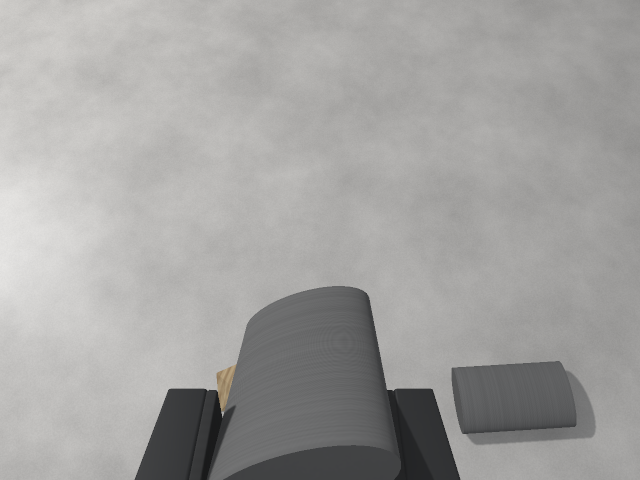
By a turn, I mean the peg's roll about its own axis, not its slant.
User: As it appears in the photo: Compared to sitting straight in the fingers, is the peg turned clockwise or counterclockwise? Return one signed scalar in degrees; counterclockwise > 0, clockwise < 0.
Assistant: 18
